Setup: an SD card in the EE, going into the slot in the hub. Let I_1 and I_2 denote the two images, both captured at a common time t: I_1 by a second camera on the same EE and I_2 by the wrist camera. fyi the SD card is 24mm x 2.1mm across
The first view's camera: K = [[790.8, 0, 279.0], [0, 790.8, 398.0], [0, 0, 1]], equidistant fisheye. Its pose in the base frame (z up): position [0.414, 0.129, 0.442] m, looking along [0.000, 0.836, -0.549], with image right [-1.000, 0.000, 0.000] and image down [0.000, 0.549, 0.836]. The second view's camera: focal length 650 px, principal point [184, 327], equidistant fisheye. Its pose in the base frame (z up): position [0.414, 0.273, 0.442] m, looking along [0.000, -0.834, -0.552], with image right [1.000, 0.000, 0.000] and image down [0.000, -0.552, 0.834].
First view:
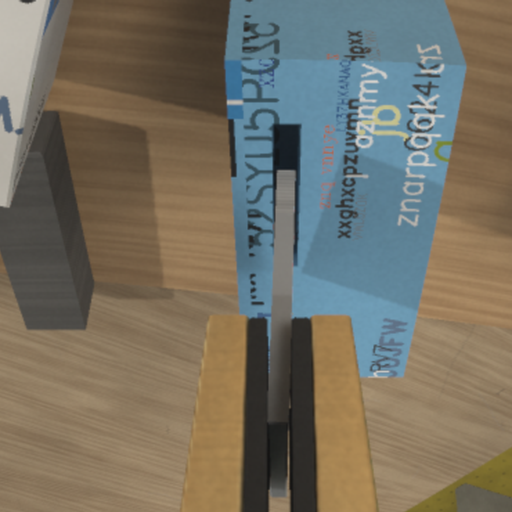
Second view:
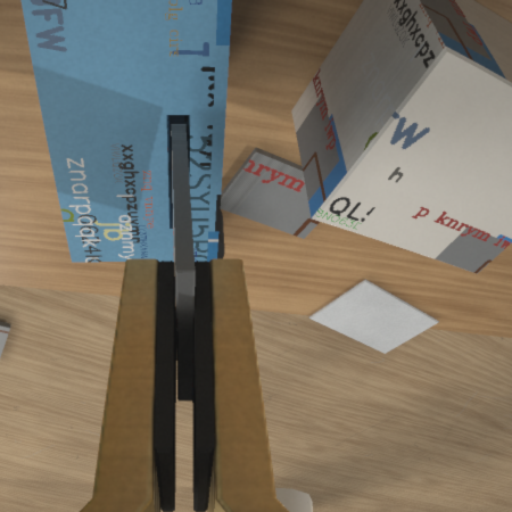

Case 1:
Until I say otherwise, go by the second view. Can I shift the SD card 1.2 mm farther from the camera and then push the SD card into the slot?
Not yet. Swing the SD card's tail end 9° farther from the camera, pivoting on its leading end. Then make that move, and slide it straight in.
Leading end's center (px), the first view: [285, 230]
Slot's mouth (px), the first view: [286, 200]
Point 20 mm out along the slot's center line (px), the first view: [287, 318]
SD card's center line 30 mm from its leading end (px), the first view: [278, 448]
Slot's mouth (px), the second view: [179, 176]
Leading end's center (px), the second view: [179, 189]
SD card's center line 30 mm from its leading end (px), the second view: [185, 331]
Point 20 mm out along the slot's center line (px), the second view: [178, 272]
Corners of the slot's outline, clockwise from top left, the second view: [166, 115], [190, 114], [189, 228], [169, 228]
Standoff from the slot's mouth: 4.3 mm
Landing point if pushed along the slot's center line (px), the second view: [179, 171]
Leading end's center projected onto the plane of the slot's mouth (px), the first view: [285, 207]
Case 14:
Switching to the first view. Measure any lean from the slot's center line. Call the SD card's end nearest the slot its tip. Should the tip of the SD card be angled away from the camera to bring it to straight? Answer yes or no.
yes
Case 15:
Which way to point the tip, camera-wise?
Away from the camera.
